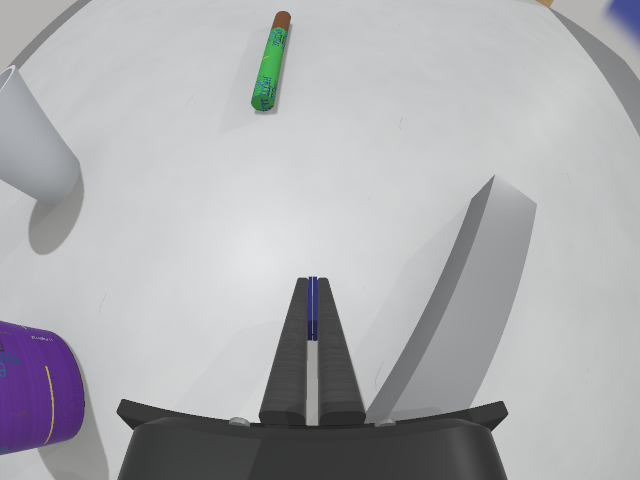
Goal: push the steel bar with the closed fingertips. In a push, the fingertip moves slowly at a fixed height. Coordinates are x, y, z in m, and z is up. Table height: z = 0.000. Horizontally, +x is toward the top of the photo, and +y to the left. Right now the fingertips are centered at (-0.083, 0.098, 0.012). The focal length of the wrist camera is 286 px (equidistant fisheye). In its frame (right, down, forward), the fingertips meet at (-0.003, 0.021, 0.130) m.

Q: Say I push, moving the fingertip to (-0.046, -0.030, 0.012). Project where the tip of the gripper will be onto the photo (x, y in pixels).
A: (522, 220)

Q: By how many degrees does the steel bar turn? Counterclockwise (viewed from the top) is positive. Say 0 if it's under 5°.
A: -23
